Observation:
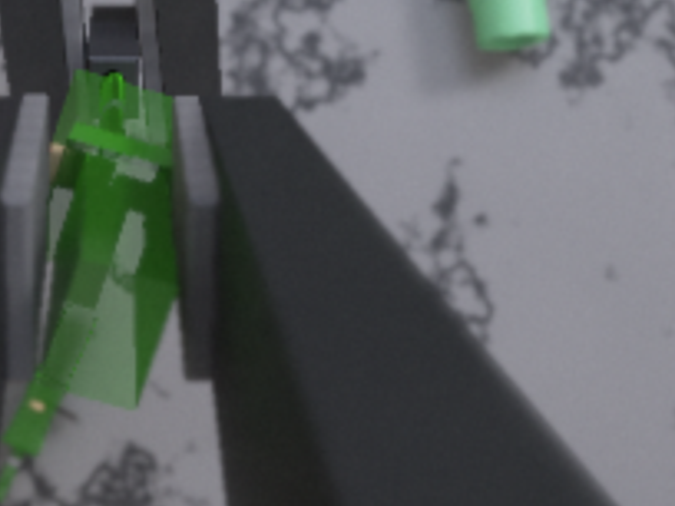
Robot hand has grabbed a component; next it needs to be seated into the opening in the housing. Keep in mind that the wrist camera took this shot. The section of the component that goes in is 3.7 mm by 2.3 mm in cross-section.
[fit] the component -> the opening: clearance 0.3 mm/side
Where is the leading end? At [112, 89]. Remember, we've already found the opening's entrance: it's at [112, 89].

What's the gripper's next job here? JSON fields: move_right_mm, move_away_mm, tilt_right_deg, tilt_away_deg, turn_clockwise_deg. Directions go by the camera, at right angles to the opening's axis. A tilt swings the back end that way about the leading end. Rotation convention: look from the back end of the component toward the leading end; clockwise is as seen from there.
{"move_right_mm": 0.0, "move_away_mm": 0.1, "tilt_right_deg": 0, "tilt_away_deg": 0, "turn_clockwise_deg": -17}
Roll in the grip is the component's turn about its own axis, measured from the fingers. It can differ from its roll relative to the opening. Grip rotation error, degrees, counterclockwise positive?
-17°
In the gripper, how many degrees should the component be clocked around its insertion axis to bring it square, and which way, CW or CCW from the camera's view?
17° CCW
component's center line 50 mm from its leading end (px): [108, 307]
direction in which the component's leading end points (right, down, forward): [-0.02, -0.24, 0.97]
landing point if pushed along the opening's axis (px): [112, 88]
